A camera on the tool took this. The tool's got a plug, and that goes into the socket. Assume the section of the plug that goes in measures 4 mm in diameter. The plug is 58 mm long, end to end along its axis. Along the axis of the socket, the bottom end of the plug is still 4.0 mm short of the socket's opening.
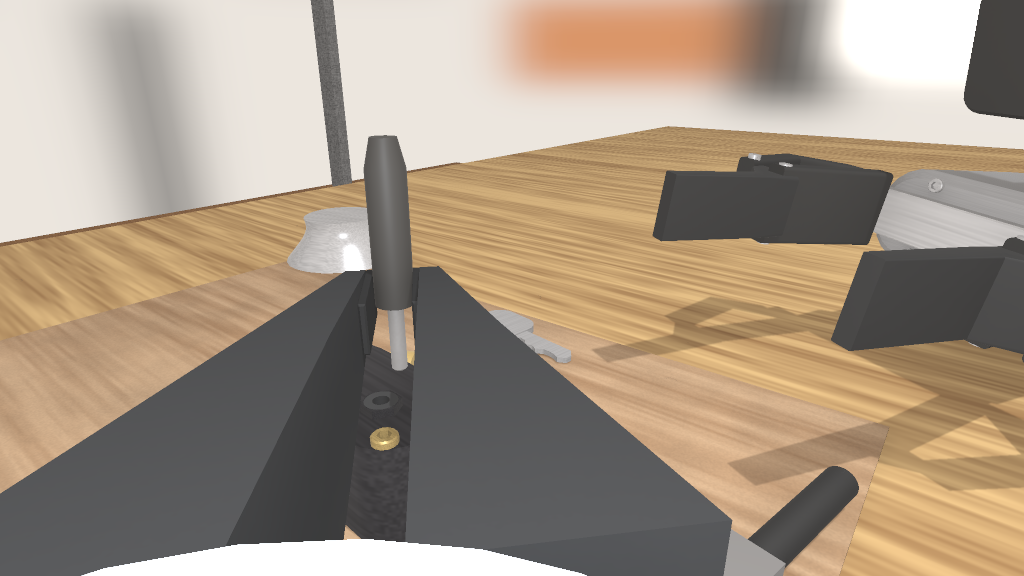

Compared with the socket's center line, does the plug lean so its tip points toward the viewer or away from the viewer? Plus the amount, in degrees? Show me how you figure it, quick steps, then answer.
If it were straight, the plug would be seen about 62° from end-on
It's seen about 62° from end-on
Its rear end leans 62 - 62 = 0°
So: 0°
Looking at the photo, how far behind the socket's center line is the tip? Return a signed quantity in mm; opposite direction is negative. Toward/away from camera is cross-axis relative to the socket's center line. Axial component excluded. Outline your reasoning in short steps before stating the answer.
Tip at (400, 368), socket at (381, 400)
Gap along the axis ≈ 4.0 mm
Pushed straight in, it lands at (401, 382)
Its miss has a component of 15.7 px away from the viewer
Scale that way ≈ 2.01 px/mm
Offset = 15.7 / 2.01 = 7.8 mm
So: 7.8
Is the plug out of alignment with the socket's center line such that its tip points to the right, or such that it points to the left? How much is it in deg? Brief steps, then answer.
Tip at (400, 368)
50 mm back along its center line: (385, 172)
If it were straight, that would be at (383, 172)
The difference has a component of 2.0 px to the right
At about 4.51 px/mm, that's 2.0 / 4.51 = 0.4 mm
Its rear end leans asin(0.4 / 50) = 0° that way
So: 0°
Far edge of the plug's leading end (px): (399, 365)
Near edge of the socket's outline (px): (381, 404)
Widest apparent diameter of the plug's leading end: 11 px
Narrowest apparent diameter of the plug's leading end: 5 px
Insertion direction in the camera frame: [0.00, 0.93, 0.36]
